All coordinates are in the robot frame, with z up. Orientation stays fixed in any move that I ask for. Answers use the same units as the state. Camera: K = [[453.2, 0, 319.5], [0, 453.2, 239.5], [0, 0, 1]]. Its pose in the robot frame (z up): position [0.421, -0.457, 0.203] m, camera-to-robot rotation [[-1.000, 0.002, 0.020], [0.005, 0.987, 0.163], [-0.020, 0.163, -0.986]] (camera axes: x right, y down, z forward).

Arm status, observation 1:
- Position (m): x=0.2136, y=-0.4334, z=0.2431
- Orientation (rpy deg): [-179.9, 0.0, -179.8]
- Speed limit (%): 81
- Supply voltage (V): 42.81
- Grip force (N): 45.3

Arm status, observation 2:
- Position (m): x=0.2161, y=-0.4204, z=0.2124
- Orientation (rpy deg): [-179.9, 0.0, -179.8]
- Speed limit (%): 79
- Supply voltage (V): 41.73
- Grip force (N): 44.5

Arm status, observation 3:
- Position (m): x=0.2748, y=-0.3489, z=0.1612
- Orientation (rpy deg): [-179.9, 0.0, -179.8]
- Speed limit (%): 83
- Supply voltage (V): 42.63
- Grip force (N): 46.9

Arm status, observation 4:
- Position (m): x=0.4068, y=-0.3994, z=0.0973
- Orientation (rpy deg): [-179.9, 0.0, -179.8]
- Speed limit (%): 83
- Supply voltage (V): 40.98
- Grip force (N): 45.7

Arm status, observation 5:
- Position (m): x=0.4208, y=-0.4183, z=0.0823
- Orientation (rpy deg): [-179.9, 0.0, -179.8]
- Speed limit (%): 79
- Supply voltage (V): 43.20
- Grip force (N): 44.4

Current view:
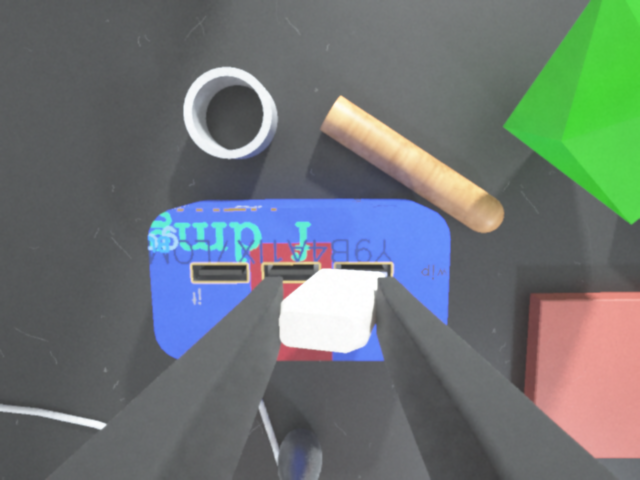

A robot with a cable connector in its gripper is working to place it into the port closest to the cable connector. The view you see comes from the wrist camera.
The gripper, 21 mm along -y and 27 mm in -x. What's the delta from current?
x=-0.0270, y=-0.0210, z=0.0000
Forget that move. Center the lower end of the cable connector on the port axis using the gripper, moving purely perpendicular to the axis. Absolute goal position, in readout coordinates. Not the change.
x=0.4183, y=-0.4182, z=0.0823
